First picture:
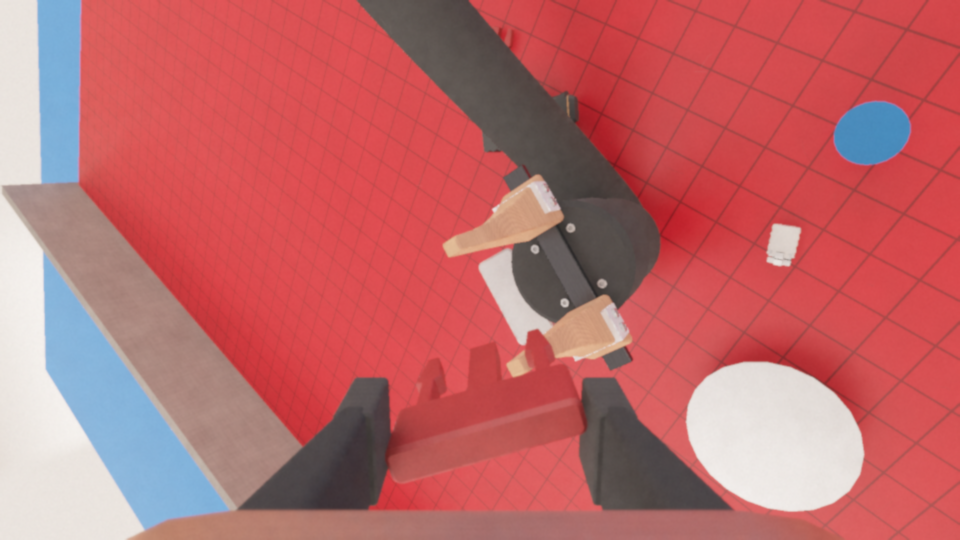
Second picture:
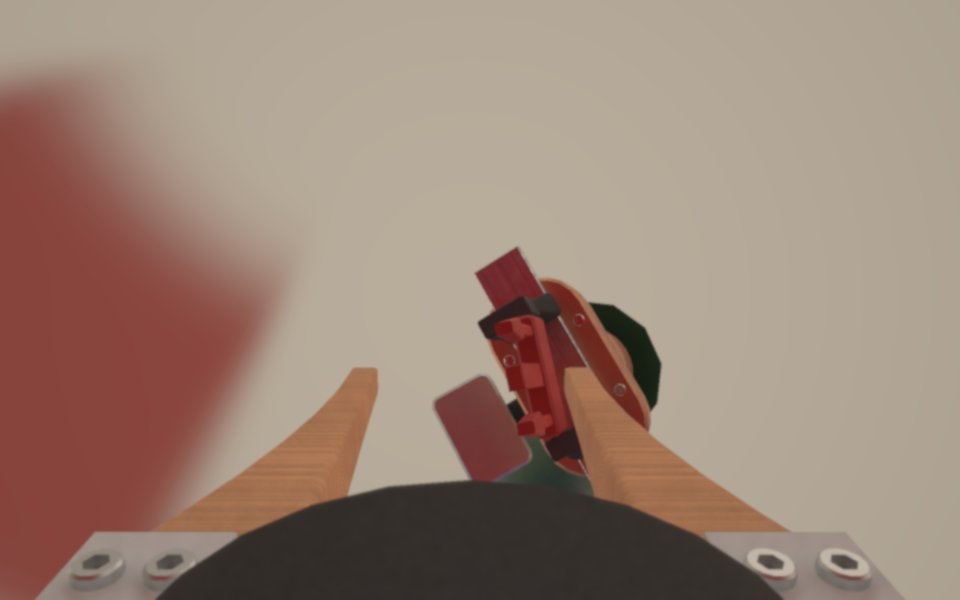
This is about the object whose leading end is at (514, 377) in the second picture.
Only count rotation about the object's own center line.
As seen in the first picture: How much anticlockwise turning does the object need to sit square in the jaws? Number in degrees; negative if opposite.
-17
